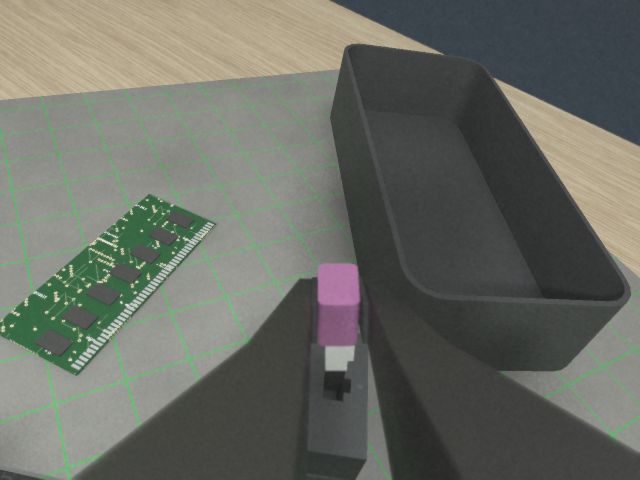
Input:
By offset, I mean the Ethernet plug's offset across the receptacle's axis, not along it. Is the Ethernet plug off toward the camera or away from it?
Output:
away
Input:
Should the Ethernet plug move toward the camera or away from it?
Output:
toward
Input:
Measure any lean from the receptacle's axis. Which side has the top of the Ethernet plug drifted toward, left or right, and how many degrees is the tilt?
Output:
Left, 10°
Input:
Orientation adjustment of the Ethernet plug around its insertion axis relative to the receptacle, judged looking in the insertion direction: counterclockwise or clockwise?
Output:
clockwise
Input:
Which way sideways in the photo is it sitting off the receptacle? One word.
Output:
left
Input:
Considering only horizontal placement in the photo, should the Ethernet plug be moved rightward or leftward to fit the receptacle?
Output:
It should be moved rightward.
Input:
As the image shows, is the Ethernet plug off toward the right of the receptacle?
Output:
No
